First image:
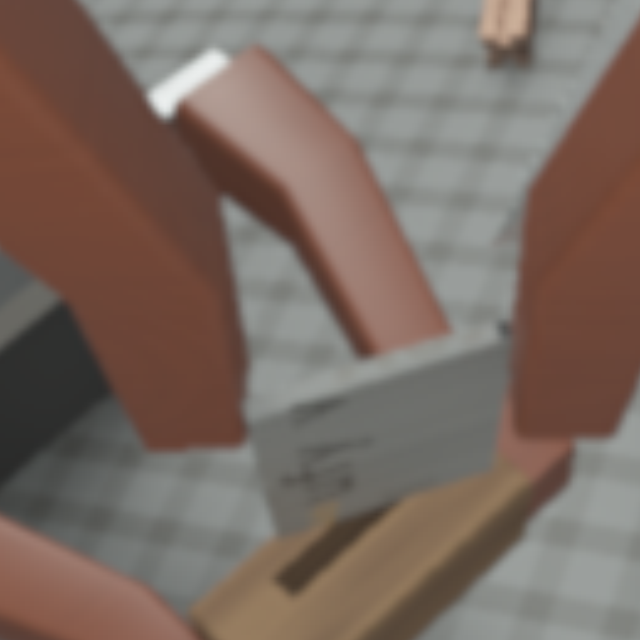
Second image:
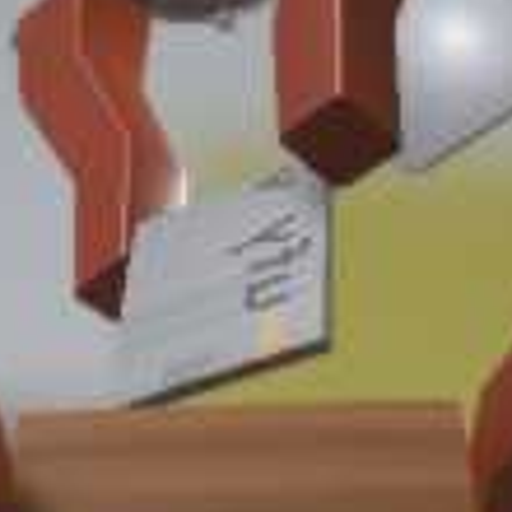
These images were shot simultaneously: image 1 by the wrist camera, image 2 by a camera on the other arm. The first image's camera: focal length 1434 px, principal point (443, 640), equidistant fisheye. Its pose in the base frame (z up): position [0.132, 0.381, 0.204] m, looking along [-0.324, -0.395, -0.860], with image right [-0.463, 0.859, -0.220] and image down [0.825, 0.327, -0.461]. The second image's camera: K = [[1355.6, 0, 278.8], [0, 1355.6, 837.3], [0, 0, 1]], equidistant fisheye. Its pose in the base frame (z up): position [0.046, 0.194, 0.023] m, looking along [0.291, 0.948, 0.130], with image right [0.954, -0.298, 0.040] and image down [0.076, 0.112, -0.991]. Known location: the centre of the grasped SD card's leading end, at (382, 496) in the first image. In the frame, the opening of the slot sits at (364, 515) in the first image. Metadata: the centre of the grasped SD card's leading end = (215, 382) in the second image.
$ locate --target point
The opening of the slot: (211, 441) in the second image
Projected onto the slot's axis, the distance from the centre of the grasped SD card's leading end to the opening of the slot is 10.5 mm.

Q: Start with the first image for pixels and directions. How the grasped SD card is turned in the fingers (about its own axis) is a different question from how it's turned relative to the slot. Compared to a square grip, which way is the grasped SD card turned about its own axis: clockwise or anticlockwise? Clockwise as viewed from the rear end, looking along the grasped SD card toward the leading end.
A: anticlockwise

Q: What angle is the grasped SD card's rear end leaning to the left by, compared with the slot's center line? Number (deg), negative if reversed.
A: -1

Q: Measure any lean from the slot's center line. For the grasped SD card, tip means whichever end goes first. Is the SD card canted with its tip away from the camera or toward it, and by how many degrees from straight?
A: Tip away from the camera, 7°

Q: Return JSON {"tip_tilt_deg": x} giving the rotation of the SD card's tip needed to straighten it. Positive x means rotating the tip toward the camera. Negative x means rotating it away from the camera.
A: {"tip_tilt_deg": 7}

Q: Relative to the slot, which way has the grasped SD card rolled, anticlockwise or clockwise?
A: clockwise

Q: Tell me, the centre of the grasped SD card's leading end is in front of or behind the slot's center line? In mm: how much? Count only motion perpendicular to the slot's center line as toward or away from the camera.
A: in front, 3.1 mm

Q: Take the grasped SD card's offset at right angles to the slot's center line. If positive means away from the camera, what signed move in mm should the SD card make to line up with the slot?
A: +3.1 mm
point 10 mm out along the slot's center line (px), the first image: (360, 474)
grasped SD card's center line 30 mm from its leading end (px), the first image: (379, 377)
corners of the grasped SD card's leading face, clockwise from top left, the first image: (271, 523), (485, 453), (492, 470), (277, 541)
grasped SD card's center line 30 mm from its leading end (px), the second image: (231, 204)
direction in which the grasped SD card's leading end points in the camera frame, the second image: [-0.03, 0.89, -0.46]
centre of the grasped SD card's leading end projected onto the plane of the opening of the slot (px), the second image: (216, 465)
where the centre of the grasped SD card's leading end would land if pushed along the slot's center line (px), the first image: (384, 538)

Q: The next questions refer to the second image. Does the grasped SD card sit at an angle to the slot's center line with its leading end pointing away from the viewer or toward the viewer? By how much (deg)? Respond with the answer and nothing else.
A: toward, 6°

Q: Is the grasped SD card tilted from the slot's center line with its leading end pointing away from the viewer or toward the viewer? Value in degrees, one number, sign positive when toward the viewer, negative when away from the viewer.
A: +6
